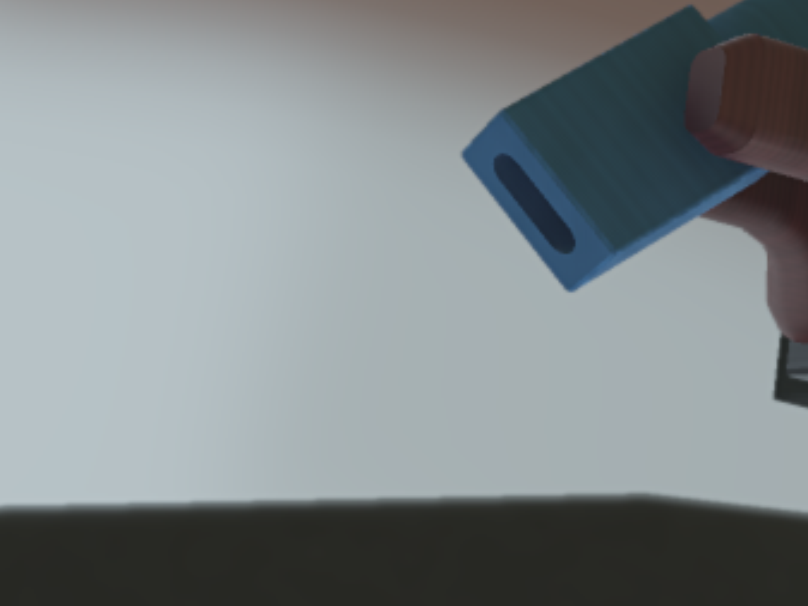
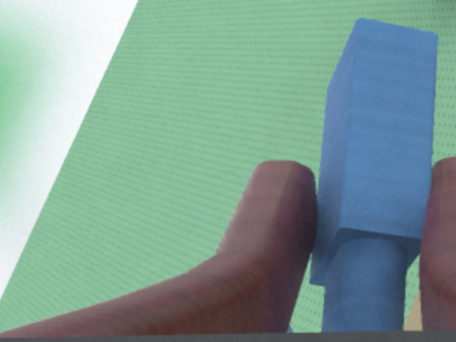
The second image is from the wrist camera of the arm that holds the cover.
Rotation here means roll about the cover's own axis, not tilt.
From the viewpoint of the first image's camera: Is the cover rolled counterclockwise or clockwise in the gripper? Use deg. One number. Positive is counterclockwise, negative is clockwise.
20

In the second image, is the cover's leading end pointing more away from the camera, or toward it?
Away
